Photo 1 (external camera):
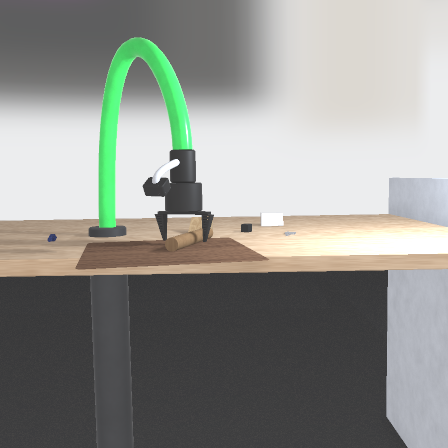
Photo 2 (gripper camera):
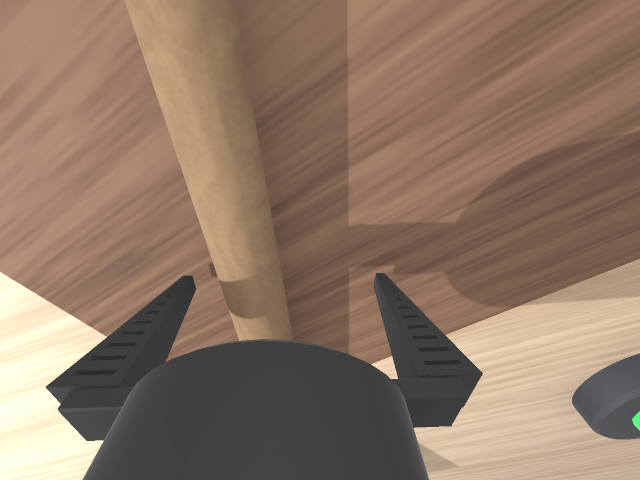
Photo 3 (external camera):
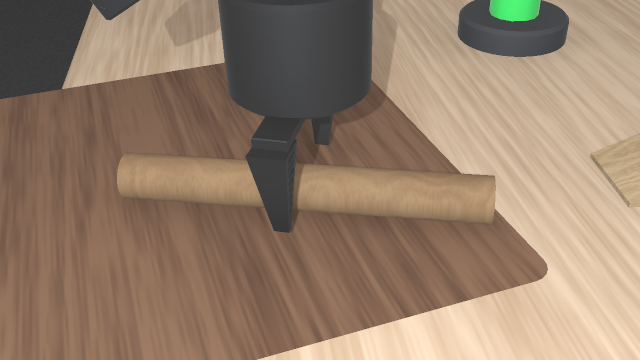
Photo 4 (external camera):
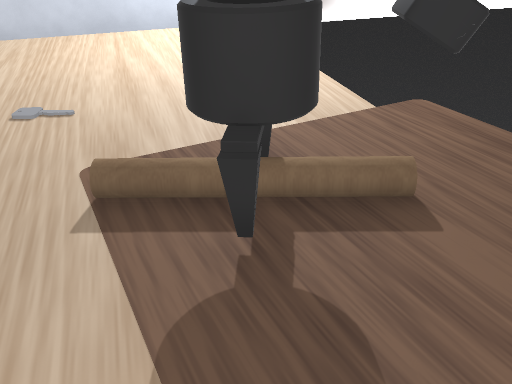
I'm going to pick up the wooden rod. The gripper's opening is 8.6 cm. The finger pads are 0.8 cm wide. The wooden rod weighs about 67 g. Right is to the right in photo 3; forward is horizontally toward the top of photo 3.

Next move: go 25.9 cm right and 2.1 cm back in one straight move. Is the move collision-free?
No
